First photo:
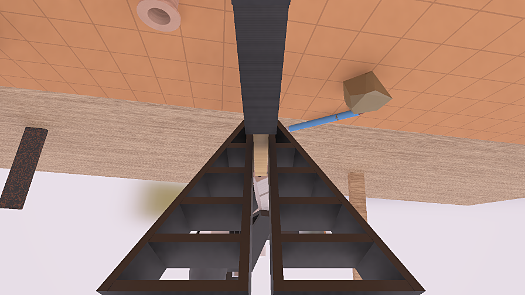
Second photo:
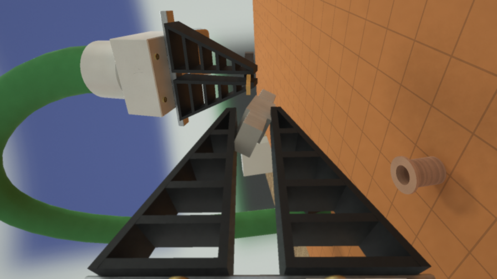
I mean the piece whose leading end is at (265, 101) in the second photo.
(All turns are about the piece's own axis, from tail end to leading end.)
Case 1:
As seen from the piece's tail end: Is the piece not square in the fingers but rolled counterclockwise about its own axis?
no

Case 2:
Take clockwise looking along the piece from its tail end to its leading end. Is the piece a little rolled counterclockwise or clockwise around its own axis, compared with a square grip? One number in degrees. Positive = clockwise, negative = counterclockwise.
25
